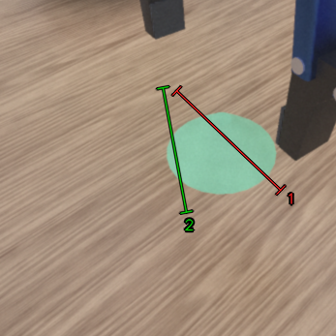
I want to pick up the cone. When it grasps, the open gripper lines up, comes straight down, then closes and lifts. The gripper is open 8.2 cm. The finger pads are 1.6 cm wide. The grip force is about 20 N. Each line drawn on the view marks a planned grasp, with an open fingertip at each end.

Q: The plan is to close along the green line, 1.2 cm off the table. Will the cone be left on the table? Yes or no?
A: Yes
